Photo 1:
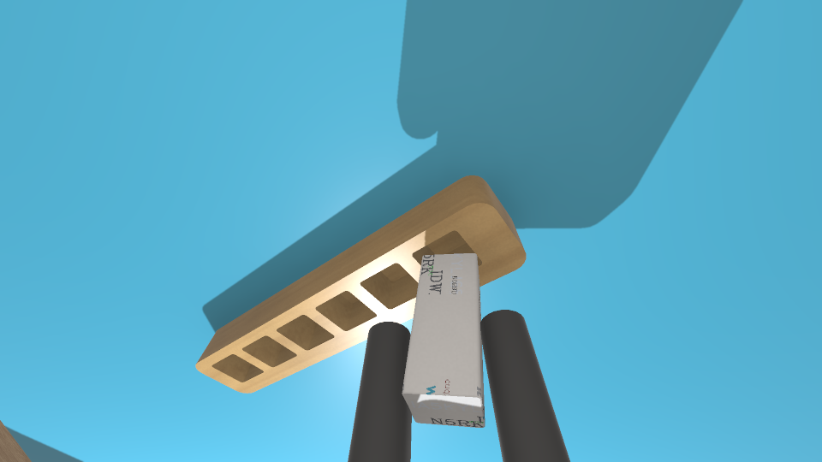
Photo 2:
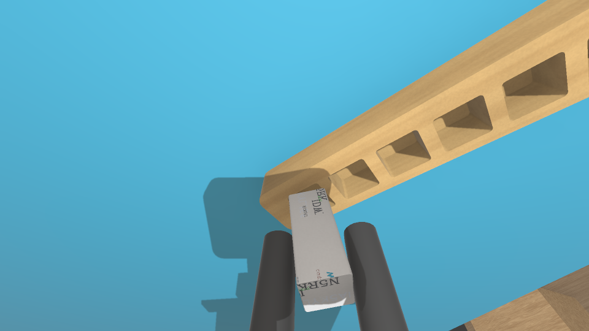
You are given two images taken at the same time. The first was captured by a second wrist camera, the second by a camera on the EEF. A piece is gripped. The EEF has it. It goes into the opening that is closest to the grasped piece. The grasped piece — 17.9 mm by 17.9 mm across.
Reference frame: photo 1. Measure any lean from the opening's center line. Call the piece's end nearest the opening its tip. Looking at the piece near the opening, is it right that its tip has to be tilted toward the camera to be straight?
No
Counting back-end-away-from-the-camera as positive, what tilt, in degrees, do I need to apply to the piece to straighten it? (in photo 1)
-4 degrees
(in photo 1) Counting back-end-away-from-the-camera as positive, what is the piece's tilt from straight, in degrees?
4 degrees
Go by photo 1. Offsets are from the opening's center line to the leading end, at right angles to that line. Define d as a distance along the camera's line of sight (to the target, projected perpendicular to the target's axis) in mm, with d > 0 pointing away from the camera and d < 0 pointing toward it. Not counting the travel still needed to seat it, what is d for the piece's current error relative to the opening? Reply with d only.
2.1
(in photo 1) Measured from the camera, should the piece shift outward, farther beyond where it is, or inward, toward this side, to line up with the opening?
Inward
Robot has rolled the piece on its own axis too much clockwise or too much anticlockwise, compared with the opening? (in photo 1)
clockwise
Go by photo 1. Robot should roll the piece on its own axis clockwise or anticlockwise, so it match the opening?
anticlockwise
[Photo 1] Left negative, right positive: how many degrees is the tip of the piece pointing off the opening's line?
7°
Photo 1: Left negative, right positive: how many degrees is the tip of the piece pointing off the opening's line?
7°
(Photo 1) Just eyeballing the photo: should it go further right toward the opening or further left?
It should go further left.
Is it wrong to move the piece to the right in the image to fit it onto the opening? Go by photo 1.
Yes
